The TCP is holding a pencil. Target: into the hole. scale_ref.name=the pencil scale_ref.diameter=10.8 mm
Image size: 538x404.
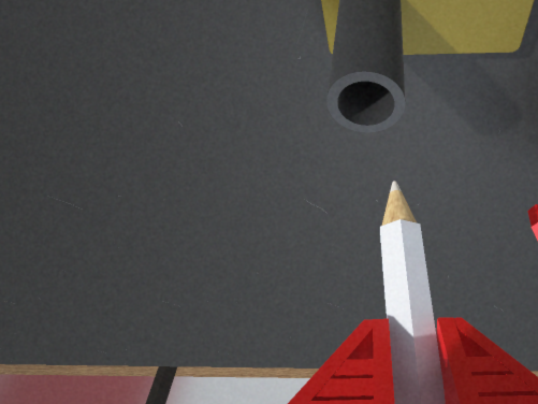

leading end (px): [394, 182]
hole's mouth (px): [366, 104]
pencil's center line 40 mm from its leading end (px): [412, 342]
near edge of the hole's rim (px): [365, 81]
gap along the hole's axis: 31.7 mm
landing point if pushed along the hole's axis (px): [393, 99]
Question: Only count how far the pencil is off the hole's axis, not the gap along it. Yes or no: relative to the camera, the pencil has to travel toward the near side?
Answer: No
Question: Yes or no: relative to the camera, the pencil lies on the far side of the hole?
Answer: No
